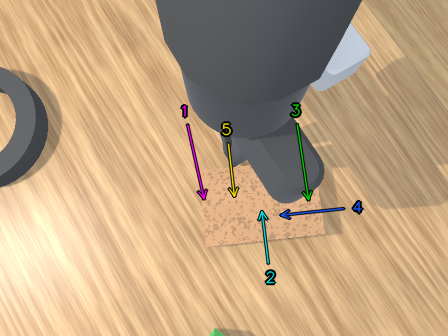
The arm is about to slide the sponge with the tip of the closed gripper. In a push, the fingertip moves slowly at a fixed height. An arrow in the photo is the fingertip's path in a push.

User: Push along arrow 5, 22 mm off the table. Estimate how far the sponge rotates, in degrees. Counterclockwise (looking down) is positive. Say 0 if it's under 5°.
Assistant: 26
